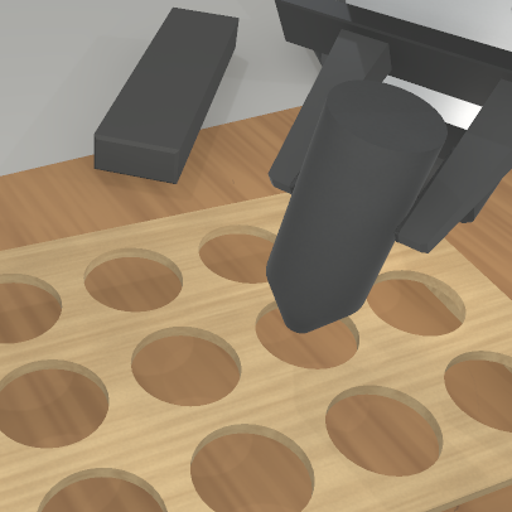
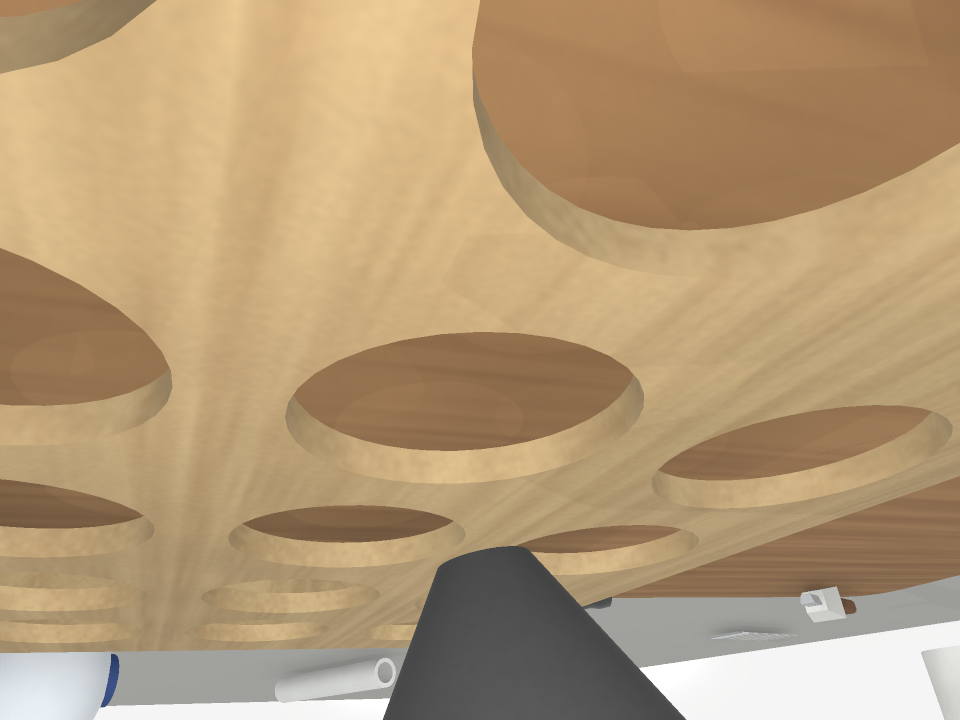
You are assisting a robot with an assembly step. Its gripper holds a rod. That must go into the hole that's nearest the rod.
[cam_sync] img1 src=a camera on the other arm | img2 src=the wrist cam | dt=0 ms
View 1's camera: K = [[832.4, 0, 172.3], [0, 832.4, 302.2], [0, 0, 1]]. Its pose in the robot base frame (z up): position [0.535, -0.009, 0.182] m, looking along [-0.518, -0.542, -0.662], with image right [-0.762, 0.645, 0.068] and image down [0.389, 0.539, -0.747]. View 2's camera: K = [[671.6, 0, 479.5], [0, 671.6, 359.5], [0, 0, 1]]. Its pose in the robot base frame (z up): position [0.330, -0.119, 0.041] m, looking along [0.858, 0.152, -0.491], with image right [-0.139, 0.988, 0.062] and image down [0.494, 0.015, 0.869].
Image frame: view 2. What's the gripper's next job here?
Tilt the rod's rear end 8° left, pivoting on its tip. Move the rod 8.5 mm to the near side. Then push it straight in.

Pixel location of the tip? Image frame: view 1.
(298, 321)

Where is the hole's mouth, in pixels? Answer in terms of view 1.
(307, 331)

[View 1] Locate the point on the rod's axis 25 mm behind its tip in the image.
(326, 256)

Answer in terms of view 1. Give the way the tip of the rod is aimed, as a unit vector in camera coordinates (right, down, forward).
[-0.18, 0.68, 0.71]

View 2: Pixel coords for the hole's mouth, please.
(467, 424)

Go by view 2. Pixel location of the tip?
(483, 561)

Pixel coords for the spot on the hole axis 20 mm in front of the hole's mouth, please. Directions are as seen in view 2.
(481, 677)

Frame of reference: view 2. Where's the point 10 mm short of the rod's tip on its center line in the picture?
(507, 680)

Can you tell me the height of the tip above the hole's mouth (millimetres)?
9.9 mm

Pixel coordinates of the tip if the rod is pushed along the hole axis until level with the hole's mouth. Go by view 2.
(477, 459)

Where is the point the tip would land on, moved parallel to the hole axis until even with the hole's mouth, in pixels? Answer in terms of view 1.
(292, 347)
